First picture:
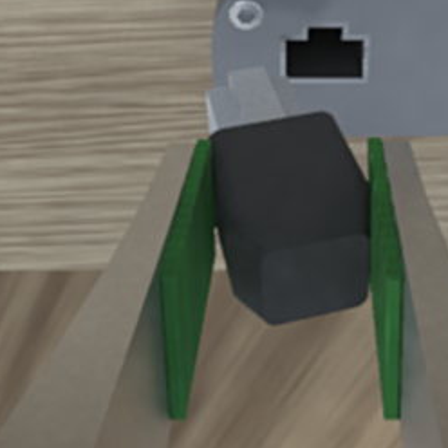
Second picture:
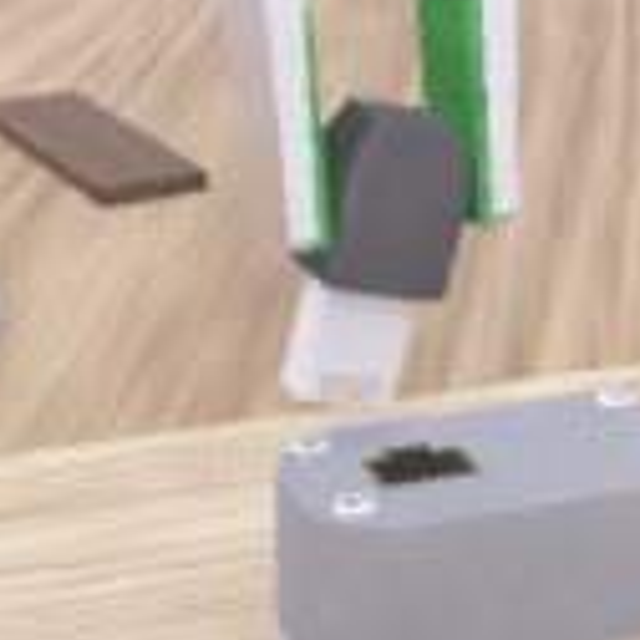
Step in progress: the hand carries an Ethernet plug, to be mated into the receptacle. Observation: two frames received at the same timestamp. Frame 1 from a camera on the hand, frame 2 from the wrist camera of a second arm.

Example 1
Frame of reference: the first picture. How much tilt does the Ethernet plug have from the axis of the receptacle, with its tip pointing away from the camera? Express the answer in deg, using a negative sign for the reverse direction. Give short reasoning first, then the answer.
If it were straight, the Ethernet plug would be seen about 35° from end-on
It's seen about 35° from end-on
Its back end leans 35 - 35 = 0°
Answer: 0
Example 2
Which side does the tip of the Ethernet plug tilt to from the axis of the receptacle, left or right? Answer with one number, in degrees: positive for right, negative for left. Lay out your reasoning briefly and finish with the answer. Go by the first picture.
Tip at (247, 100)
30 mm back along its center line: (303, 246)
If it were straight, that would be at (235, 255)
The difference has a component of 67.6 px right
At about 8.97 px/mm, that's 67.6 / 8.97 = 7.5 mm
Its back end leans asin(7.5 / 30) = 14° that way, so its tip points left
Answer: -14
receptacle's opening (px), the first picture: (324, 59)
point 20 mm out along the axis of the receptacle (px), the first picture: (329, 139)
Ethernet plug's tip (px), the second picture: (334, 396)
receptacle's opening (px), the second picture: (421, 467)
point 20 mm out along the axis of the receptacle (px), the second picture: (423, 314)
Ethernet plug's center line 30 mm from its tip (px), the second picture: (394, 157)
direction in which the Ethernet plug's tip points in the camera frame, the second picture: [-0.25, 0.96, 0.13]
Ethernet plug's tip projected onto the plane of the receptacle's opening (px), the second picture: (334, 481)
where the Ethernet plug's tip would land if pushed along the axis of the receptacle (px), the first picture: (250, 59)
